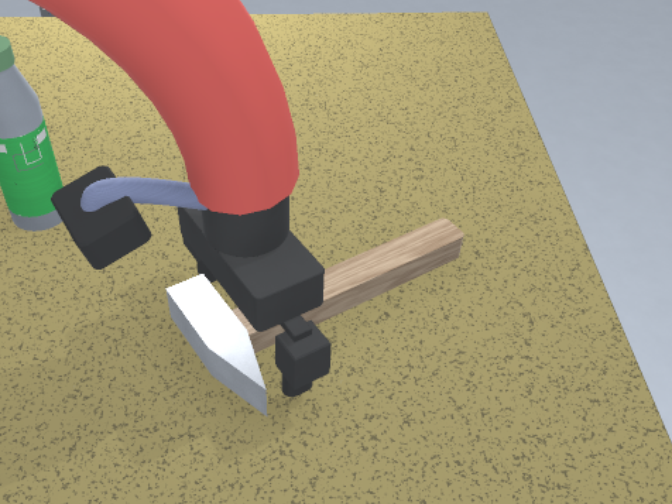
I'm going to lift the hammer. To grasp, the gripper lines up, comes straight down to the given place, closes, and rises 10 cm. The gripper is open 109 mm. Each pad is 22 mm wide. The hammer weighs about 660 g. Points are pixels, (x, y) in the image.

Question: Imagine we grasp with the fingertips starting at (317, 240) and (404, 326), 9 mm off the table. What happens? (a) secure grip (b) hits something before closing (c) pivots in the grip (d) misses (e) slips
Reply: c
